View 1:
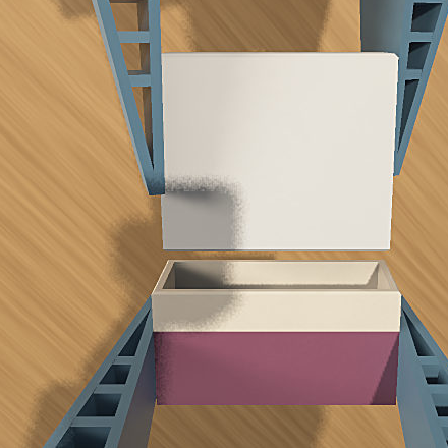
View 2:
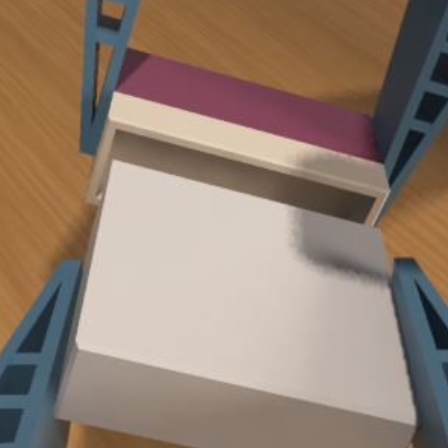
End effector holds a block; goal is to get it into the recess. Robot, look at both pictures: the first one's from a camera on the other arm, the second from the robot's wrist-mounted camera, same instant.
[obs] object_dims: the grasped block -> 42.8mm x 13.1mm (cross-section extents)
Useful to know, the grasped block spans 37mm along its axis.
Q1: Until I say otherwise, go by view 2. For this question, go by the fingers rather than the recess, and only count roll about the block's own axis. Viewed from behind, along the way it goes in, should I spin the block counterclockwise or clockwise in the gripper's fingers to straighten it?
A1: counterclockwise
